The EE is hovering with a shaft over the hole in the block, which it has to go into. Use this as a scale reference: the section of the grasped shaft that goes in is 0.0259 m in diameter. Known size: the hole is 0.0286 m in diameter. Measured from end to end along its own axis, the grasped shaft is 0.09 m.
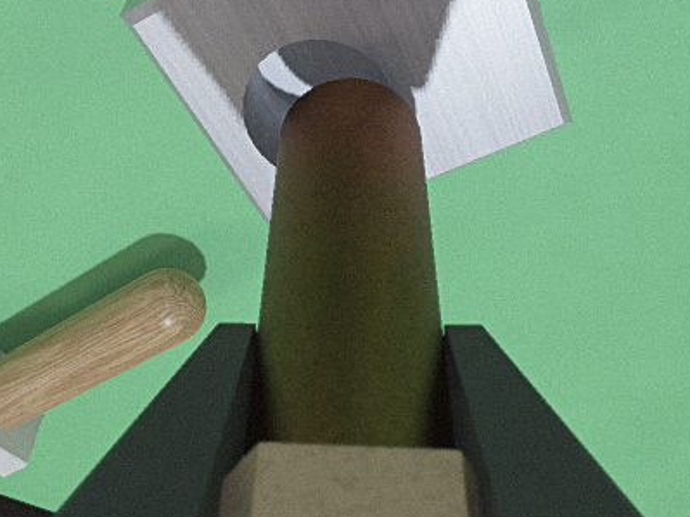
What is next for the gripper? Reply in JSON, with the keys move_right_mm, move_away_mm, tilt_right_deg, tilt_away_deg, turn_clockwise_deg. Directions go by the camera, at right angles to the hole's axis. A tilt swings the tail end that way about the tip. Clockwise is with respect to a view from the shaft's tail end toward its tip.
{"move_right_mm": -5.9, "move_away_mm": -1.5, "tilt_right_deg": 0, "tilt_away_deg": 0, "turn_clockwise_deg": 0}
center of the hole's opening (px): [319, 115]
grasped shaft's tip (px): [350, 146]
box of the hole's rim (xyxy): [242, 39, 395, 180]
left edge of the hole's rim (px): [242, 112]
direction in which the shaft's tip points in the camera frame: [0.00, -0.76, 0.65]
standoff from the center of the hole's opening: 8 mm
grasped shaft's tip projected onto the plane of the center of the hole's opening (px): [350, 124]
